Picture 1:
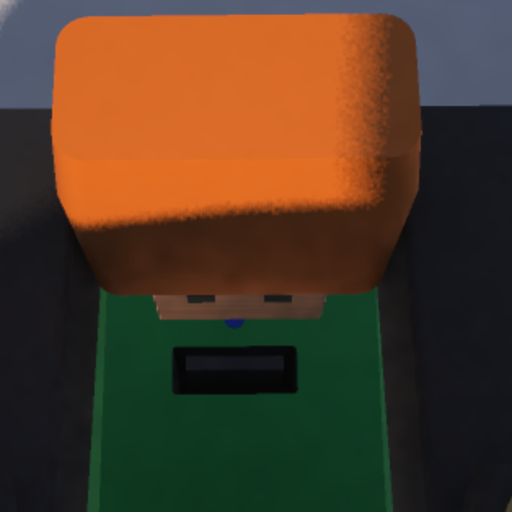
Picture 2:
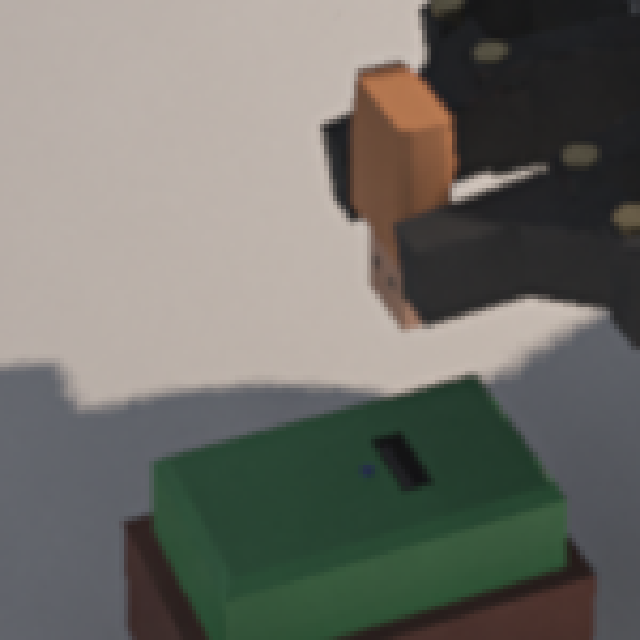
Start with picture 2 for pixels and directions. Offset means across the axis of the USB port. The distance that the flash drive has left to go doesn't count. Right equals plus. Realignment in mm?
0.6 mm
